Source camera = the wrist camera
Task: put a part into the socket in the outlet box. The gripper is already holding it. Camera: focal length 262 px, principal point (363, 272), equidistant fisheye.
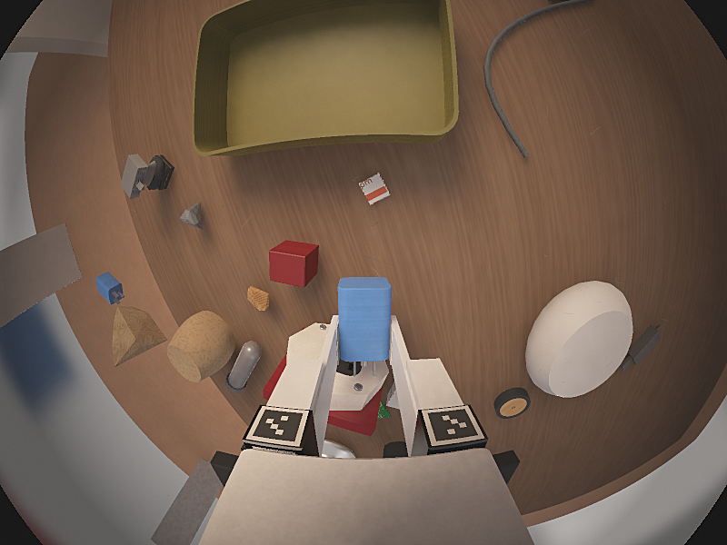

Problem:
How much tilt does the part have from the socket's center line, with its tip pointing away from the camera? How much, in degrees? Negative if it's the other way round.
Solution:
-10.8
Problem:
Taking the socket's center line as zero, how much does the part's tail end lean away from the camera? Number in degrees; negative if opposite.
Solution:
+10.8
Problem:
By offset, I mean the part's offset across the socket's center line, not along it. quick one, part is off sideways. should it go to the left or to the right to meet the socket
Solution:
to the left
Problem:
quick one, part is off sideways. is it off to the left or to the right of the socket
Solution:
to the right
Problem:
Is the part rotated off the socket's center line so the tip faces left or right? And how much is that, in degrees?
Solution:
Right, 17.5 degrees
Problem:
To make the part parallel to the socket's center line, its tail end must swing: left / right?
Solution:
Right
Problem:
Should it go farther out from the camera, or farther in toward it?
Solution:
Farther out from the camera, 16 mm.
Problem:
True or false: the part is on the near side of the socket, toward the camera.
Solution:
True
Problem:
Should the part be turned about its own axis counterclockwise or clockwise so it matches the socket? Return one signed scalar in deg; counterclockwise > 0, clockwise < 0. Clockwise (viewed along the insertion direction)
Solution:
-9.9
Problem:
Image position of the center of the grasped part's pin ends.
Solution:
(364, 369)
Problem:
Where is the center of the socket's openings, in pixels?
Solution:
(344, 359)
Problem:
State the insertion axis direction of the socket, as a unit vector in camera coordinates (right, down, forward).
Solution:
[-0.26, 0.88, 0.40]
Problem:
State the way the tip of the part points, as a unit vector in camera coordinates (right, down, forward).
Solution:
[0.00, 0.98, 0.19]
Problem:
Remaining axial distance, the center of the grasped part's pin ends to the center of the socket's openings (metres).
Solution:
0.012 m
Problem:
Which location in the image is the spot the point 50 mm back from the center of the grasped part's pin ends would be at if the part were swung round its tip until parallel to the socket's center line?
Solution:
(387, 310)
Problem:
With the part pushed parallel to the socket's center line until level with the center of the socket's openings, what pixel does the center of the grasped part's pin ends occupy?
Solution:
(359, 381)
